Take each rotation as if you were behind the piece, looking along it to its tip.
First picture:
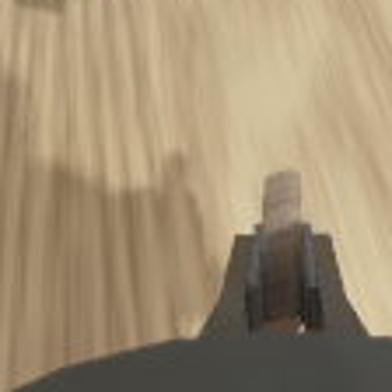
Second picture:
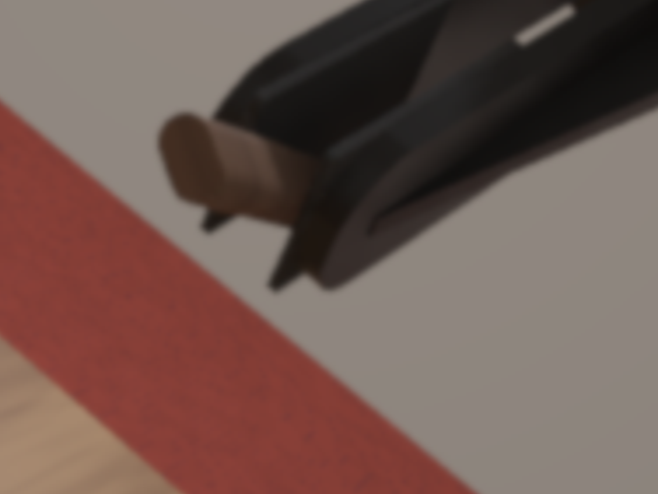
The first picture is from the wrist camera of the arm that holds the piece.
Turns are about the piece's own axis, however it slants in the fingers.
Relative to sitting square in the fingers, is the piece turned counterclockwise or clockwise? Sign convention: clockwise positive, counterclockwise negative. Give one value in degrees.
-29
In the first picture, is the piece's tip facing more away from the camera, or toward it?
Away
